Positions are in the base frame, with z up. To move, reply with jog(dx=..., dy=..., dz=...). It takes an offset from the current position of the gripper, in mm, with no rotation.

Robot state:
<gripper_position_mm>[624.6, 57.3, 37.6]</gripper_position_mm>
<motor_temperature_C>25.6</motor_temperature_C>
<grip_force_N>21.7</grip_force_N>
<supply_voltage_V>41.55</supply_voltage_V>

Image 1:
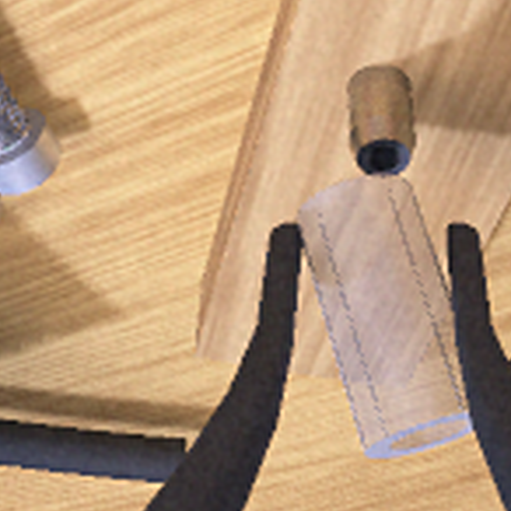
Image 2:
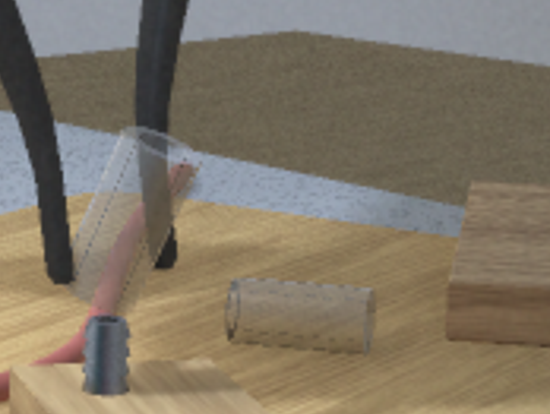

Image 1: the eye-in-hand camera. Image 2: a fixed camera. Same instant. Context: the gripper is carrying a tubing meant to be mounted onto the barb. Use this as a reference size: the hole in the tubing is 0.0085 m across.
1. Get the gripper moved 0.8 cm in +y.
jog(dx=0.0, dy=8.0, dz=0.0)
